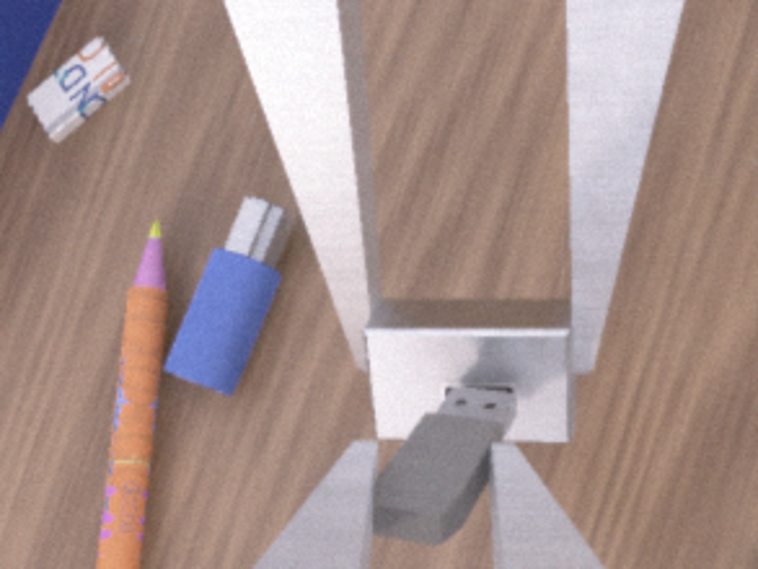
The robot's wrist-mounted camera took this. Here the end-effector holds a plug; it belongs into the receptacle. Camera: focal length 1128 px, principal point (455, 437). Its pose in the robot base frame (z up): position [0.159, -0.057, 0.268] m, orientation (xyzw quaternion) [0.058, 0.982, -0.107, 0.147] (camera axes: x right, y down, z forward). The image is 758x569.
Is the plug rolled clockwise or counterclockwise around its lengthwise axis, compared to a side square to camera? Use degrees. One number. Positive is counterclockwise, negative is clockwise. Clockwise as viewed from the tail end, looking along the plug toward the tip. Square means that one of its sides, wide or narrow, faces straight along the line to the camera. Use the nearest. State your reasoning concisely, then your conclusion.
Across its tip, its midline runs from (454, 396) to (518, 404)
Square to the camera, that would run from (457, 382) to (514, 418)
So it's rolled about 30° counterclockwise
Answer: +30
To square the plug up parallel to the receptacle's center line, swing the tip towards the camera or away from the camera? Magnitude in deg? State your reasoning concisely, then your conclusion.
Tip at (485, 400)
30 mm back along its center line: (428, 489)
If it were straight, that would be at (460, 485)
The difference has a component of 14.9 px away from the camera
At about 5.38 px/mm, that's 14.9 / 5.38 = 2.8 mm
Its tail end leans asin(2.8 / 30) = 5° that way, so its tip points towards the camera
Answer: Away, 5 deg
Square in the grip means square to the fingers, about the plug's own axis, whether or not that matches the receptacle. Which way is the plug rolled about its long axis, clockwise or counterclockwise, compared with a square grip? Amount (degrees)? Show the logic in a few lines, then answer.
Across its tip, its midline runs from (454, 396) to (518, 404)
Square in the fingers, that would run from (454, 393) to (517, 406)
So it's rolled about 4° counterclockwise
Answer: Counterclockwise, 4 deg
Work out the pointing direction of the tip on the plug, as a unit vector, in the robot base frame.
[-0.16, -0.64, -0.75]
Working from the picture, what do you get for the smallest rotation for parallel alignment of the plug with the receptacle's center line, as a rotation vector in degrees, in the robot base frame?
[0, -8, 7]
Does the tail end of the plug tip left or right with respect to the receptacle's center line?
Left
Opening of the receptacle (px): (479, 399)
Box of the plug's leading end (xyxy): [453, 385, 518, 415]
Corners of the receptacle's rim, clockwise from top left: (444, 386), (512, 387), (514, 411), (446, 410)
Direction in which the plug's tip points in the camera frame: [0.32, -0.50, 0.81]
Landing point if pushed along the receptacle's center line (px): (487, 393)
